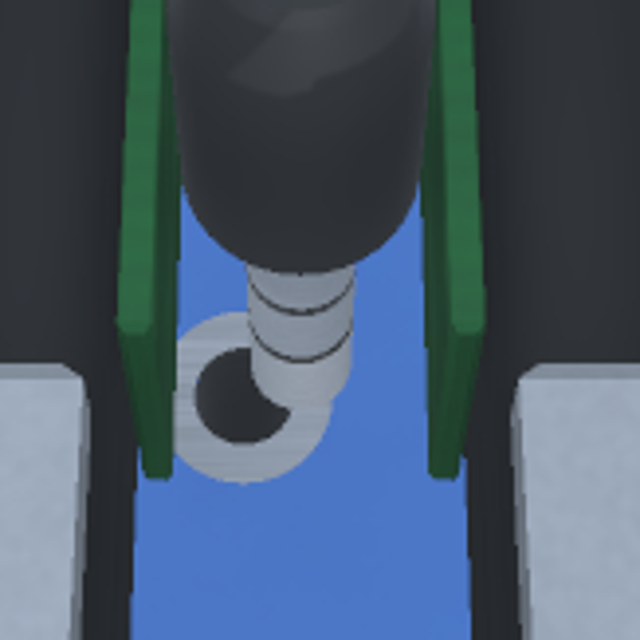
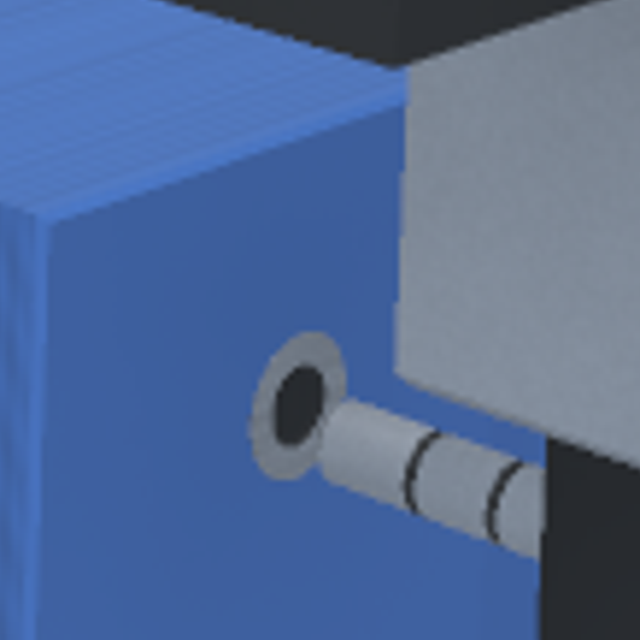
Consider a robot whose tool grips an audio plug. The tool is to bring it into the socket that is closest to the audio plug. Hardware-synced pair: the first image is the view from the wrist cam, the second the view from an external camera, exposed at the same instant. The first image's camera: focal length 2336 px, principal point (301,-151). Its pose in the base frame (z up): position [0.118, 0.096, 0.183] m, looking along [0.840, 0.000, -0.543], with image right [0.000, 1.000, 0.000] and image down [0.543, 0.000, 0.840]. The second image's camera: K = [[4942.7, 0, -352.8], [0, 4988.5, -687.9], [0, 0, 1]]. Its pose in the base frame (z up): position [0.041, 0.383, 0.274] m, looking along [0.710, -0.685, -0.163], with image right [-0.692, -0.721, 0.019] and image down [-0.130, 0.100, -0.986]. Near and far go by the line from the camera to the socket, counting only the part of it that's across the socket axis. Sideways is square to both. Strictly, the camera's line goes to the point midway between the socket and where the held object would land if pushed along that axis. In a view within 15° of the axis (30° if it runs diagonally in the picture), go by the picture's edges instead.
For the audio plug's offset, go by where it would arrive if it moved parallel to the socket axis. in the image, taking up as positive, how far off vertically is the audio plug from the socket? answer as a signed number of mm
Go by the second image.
-1.3 mm
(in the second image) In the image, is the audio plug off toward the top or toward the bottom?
Bottom
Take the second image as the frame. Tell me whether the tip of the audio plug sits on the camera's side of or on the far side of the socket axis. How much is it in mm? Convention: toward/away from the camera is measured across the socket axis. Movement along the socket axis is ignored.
Camera's side, 3.6 mm
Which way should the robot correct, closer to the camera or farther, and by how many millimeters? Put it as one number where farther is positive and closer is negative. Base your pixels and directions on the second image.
+3.6 mm
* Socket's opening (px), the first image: (244,395)
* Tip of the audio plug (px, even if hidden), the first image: (301,366)
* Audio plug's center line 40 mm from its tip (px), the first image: (301,74)
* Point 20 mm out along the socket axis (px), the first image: (237,277)
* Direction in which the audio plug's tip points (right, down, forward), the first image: [0.00, 0.54, 0.84]
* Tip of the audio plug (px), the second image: (334,437)
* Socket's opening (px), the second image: (298,406)
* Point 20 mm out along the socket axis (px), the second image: (508,483)
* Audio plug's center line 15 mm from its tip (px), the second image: (494,497)
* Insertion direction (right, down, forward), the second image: [-0.69, -0.13, 0.71]
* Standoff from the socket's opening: 6.5 mm
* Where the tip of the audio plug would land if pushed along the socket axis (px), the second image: (267,412)
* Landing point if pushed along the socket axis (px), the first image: (301,402)
